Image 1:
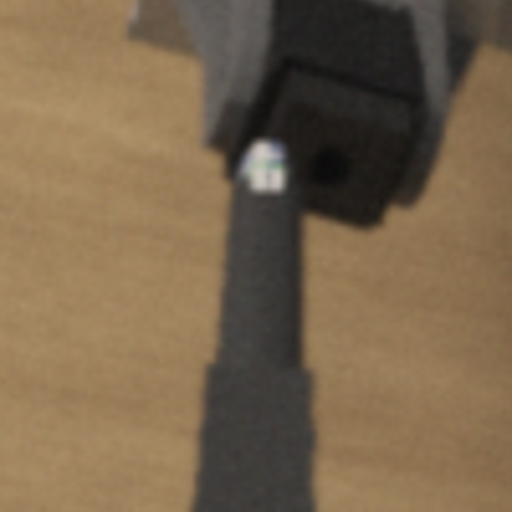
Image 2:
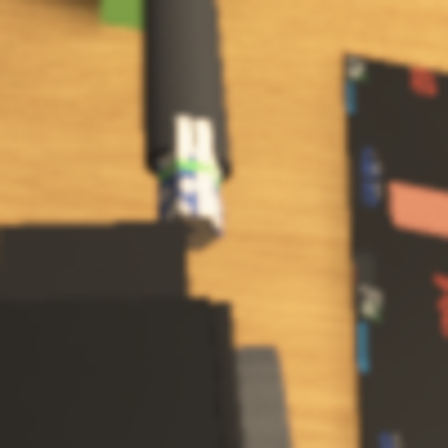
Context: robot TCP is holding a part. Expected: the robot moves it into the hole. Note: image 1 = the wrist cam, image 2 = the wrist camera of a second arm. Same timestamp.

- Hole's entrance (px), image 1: (330, 167)
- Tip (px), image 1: (268, 161)
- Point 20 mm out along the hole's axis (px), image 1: (335, 279)
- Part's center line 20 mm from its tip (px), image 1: (263, 276)
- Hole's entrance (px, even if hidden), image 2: (95, 280)
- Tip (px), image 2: (190, 232)
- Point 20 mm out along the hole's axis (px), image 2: (101, 76)
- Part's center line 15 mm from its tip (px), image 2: (183, 82)
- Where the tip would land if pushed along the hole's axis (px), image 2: (192, 273)
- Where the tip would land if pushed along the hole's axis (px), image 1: (269, 144)
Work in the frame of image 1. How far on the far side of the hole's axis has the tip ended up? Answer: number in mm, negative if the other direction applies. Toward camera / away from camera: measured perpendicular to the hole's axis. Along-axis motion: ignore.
-3.2
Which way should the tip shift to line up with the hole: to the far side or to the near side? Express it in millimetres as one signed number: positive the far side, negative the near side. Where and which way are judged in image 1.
3.2
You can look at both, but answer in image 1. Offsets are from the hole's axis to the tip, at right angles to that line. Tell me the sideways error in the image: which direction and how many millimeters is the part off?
Left, 7.5 mm
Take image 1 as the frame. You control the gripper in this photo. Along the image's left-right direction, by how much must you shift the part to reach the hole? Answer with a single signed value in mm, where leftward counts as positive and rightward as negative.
-7.5 mm
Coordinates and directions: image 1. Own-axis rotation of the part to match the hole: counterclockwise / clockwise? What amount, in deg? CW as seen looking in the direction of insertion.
16 degrees clockwise
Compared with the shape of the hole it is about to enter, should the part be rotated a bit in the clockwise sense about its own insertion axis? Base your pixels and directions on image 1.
Yes
